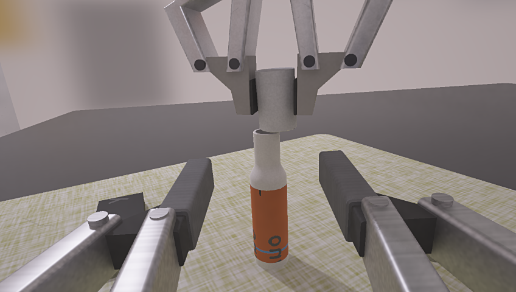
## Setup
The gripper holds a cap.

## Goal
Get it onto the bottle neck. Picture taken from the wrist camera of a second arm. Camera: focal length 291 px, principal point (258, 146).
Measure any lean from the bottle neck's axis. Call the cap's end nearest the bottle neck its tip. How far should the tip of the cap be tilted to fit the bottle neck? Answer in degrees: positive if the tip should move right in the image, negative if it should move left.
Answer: -2°
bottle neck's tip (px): (266, 131)
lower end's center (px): (278, 127)
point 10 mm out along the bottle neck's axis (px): (265, 109)
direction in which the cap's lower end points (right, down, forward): [0.08, 0.94, 0.32]
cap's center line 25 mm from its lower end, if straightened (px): (276, 70)
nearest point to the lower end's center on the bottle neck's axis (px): (266, 127)
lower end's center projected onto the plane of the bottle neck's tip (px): (278, 130)
